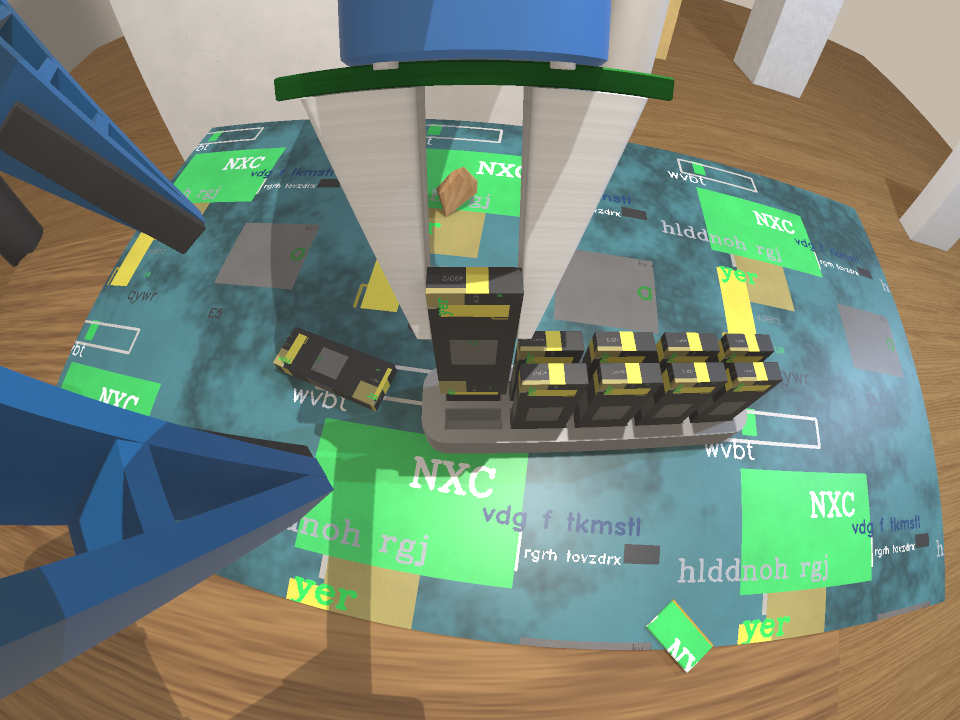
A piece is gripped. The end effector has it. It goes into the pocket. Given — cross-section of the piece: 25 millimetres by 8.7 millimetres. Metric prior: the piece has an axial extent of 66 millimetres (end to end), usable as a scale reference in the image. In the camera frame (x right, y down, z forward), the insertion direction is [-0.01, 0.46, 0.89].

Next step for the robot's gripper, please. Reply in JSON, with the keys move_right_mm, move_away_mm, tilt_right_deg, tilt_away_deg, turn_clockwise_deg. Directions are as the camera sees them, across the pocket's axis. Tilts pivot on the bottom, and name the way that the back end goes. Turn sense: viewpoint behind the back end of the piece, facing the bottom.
{"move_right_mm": -0.1, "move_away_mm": -0.1, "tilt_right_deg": 0, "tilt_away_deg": 0, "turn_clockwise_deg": 0}
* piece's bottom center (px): [473, 384]
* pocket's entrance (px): [473, 418]
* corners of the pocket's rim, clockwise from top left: [445, 408], [501, 408], [502, 429], [444, 429]
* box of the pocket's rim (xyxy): [444, 408, 502, 429]
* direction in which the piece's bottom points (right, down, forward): [-0.02, 0.46, 0.89]
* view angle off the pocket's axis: 19.7°
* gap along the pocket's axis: 39.6 mm
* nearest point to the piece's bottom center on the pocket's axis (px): [473, 384]
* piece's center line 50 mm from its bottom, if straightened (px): [472, 312]
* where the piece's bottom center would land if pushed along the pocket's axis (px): [473, 418]
